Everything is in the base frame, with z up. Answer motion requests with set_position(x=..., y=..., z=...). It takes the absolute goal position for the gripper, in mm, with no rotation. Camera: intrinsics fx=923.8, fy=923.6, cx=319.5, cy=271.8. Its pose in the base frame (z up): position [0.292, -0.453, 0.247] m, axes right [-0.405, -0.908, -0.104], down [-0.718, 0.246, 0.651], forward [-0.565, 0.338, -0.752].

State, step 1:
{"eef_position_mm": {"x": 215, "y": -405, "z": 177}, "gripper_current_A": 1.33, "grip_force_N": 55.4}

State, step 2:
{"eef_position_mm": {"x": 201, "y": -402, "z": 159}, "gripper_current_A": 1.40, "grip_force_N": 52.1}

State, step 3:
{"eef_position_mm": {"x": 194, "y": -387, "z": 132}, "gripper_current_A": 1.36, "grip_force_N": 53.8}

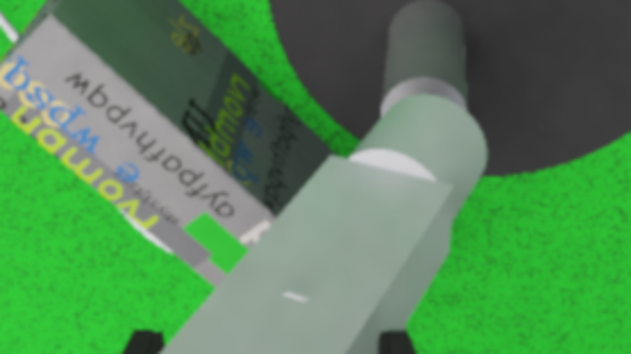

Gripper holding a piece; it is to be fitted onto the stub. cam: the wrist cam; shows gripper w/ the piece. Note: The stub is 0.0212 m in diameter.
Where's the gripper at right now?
{"x": 194, "y": -387, "z": 132}
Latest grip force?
53.8 N
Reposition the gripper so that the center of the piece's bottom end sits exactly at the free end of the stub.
set_position(x=190, y=-383, z=111)
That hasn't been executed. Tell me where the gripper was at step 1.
{"x": 215, "y": -405, "z": 177}
